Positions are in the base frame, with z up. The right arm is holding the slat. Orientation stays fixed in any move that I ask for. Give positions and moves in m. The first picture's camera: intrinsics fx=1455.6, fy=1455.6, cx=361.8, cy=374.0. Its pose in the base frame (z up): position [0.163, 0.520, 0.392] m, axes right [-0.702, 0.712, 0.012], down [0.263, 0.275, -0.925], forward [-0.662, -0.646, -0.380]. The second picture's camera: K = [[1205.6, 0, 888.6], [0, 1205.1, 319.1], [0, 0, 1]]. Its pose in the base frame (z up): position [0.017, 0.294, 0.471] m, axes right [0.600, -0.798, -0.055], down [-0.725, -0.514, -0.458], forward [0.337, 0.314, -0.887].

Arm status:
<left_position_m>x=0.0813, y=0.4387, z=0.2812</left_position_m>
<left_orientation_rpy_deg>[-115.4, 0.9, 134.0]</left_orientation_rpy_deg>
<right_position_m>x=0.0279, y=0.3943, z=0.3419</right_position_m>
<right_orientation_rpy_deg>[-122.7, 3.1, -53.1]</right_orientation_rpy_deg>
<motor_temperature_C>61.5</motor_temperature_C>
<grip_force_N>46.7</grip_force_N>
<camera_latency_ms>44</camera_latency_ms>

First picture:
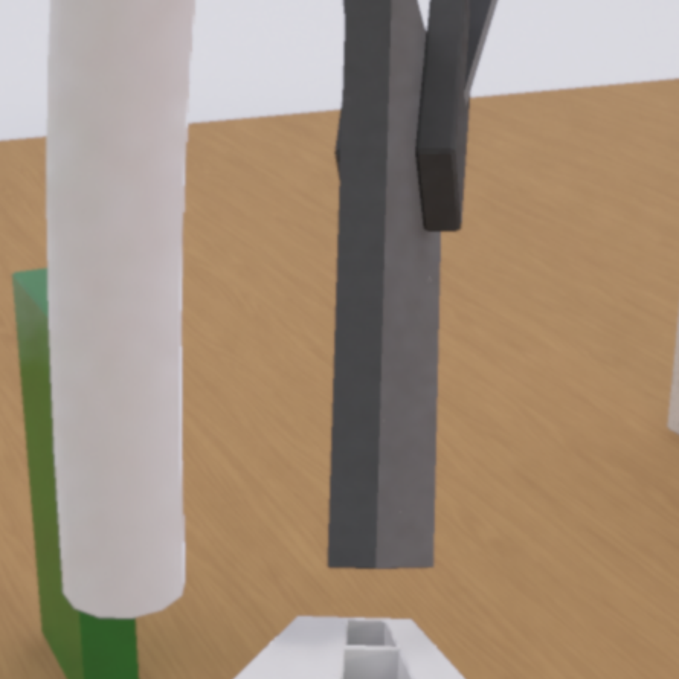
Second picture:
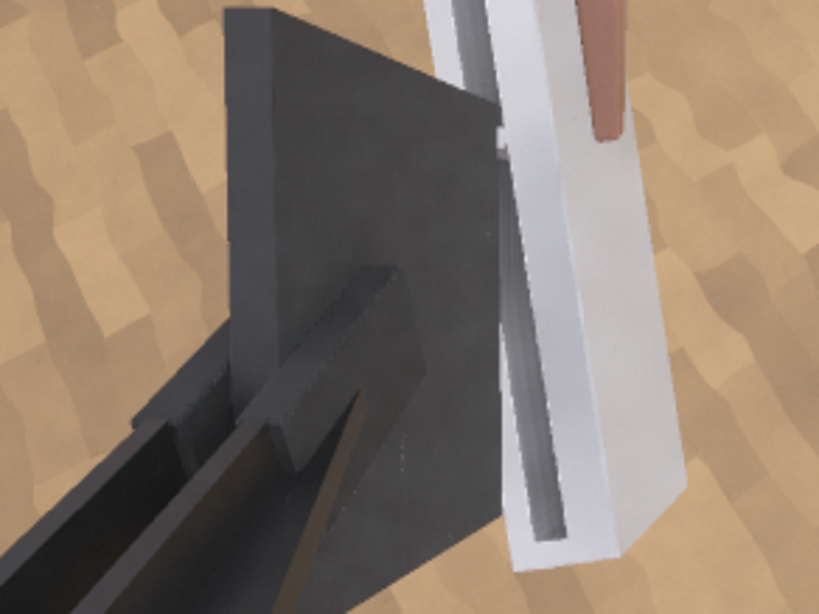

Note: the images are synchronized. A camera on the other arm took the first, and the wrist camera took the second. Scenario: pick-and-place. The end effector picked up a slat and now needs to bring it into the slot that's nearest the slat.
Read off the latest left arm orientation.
[-115.4, 0.9, 134.0]

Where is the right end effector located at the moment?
x=0.0279, y=0.3943, z=0.3419

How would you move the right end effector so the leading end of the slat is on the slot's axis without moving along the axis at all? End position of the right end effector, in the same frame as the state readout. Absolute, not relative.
x=0.0255, y=0.3886, z=0.3387

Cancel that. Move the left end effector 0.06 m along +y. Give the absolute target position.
x=0.0813, y=0.4987, z=0.2812
